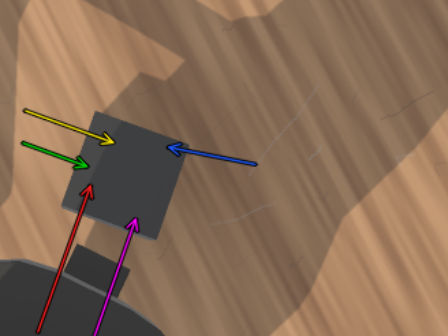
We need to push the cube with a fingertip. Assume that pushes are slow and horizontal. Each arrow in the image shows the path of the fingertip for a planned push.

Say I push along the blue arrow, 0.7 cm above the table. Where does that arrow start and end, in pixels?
From [255, 164] to [169, 147]

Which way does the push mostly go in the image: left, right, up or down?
left

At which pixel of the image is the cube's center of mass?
[123, 177]

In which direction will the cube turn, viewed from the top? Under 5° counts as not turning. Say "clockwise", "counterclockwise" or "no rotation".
counterclockwise
